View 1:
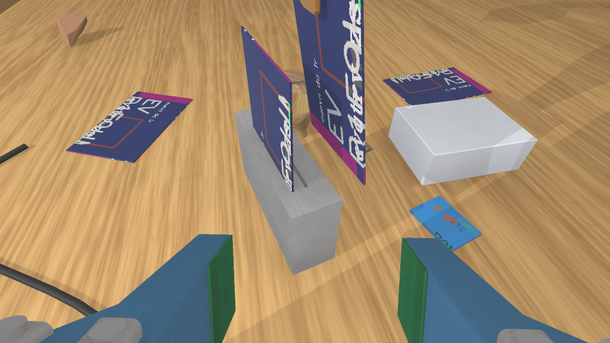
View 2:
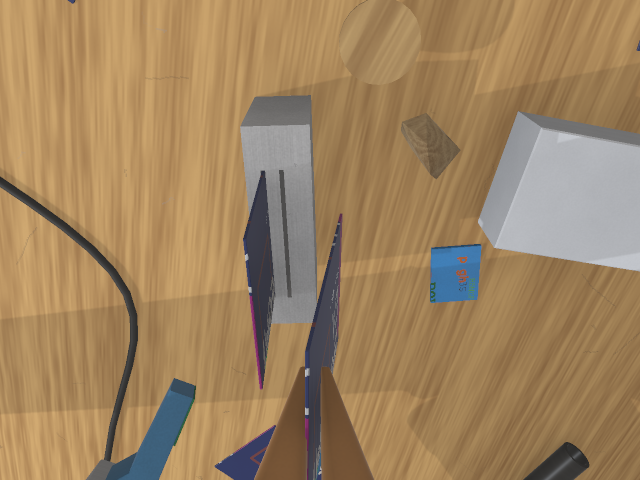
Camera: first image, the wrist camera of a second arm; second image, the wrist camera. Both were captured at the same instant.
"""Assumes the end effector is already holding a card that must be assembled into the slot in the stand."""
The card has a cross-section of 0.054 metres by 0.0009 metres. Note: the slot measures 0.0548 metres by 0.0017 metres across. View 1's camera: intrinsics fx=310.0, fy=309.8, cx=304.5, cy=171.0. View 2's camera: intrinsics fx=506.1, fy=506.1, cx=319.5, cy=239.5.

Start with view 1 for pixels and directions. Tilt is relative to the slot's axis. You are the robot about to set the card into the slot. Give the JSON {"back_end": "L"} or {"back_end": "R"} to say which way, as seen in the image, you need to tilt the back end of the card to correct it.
{"back_end": "R"}

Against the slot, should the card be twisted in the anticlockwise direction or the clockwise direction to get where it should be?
anticlockwise

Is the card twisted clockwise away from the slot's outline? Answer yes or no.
Yes

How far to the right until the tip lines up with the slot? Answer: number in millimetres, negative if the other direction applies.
-25

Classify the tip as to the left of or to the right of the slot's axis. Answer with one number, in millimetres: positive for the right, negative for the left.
25

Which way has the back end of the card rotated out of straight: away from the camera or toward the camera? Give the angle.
Away from the camera, 1.6°

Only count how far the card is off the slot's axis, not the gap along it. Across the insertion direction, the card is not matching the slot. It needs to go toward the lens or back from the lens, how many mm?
Back from the lens, 5 mm.

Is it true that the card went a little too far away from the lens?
No
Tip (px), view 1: [335, 150]
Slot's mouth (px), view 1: [283, 150]
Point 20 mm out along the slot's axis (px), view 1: [282, 116]
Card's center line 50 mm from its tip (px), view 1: [324, 43]
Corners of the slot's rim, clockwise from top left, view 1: [263, 122], [266, 121], [307, 185], [304, 186]
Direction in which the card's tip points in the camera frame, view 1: [0.14, 0.74, 0.66]
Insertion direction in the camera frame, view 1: [-0.01, 0.72, 0.69]
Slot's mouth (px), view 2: [285, 237]
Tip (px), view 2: [339, 279]
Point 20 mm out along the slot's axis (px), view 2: [282, 264]
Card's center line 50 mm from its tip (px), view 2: [324, 356]
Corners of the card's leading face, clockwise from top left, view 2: [340, 216], [342, 216], [338, 335], [336, 335]
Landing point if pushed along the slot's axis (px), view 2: [338, 271]
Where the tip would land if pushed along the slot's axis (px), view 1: [334, 158]

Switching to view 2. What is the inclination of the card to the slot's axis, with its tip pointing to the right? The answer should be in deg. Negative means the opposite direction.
7.4
